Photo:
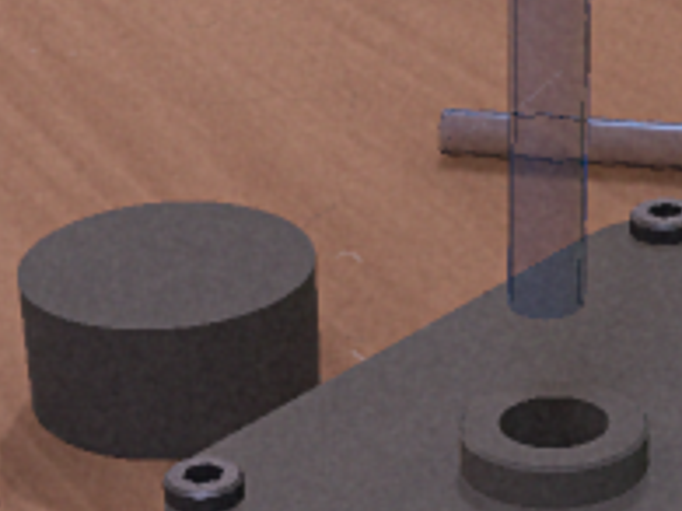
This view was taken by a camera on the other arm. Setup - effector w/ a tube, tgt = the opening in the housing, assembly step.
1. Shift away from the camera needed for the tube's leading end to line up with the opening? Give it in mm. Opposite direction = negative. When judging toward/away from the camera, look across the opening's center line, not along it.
1.3
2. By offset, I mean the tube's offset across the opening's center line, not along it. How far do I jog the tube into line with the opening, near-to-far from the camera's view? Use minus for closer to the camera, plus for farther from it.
+1.3 mm
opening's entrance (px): (553,422)
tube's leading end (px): (546,302)
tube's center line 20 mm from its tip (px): (549,57)
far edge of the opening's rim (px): (554,396)
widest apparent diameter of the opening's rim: 111 px
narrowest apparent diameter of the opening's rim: 52 px
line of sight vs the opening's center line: 62 degrees
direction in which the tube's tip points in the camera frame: [0.07, 0.78, 0.62]
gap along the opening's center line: 11.4 mm
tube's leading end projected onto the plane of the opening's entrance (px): (544,429)
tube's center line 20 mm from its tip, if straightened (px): (550,56)
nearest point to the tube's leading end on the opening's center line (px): (556,295)
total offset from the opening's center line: 1.5 mm
